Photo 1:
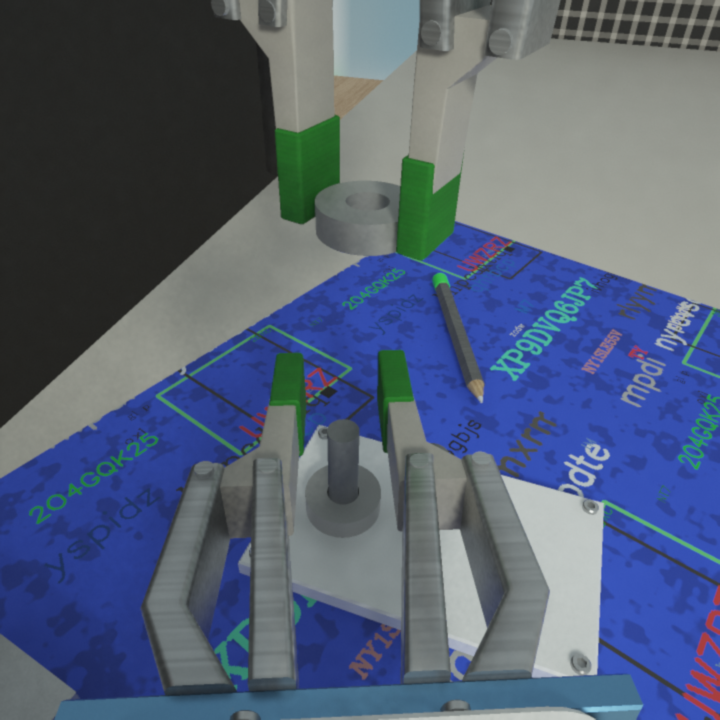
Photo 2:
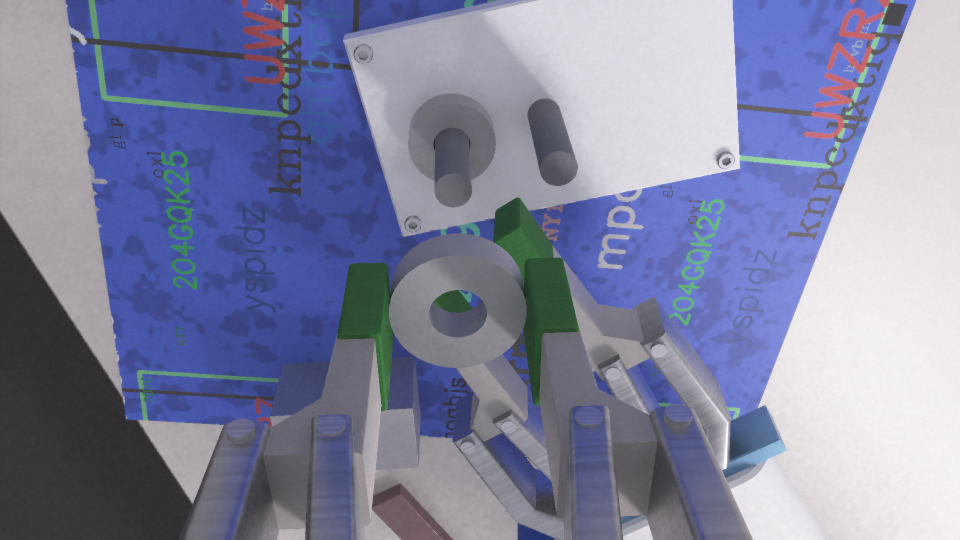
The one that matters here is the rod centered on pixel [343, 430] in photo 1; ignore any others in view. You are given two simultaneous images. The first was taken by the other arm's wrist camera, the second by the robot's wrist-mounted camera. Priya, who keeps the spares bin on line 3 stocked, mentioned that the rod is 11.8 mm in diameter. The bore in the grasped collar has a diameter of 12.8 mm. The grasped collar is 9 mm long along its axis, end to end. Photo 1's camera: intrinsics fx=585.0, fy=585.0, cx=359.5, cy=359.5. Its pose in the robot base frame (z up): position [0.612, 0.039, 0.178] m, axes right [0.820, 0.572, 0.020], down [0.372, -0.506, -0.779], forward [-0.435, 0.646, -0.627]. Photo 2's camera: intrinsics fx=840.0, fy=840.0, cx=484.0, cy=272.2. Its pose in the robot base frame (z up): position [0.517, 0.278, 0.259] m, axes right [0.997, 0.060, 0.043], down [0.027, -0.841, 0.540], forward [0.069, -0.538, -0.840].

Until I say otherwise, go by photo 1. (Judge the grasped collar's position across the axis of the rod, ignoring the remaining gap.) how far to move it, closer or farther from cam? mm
closer, 10 mm
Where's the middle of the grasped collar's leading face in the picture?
x=366, y=231
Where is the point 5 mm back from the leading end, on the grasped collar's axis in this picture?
x=367, y=215
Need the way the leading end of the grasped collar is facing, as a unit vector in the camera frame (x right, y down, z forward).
[-0.02, 0.78, 0.63]
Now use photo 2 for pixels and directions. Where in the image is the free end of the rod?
x=453, y=190
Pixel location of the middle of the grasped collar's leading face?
x=457, y=290
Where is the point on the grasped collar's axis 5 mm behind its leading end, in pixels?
x=457, y=302
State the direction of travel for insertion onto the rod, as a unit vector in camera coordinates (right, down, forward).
[-0.04, -0.54, 0.84]
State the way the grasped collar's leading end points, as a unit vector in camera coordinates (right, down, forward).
[-0.04, -0.54, 0.84]
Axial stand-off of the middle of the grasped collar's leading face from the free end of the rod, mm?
74 mm
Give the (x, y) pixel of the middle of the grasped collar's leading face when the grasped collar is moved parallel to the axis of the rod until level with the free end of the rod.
x=453, y=154
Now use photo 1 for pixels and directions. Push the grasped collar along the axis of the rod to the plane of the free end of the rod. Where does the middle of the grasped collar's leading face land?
x=361, y=411
